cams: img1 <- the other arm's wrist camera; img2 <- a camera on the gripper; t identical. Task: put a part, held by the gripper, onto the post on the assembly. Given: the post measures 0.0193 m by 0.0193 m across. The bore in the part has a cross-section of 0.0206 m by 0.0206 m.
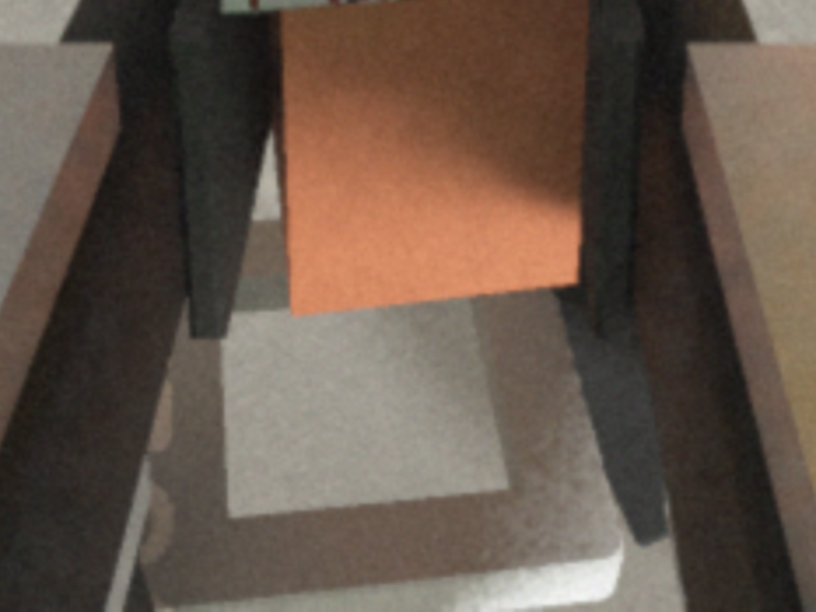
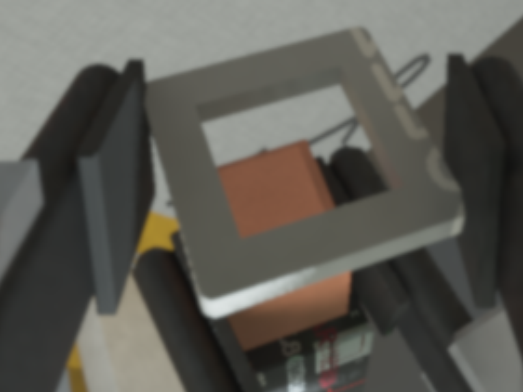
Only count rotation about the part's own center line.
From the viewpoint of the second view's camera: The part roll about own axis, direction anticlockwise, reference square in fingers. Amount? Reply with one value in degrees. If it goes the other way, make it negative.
+20
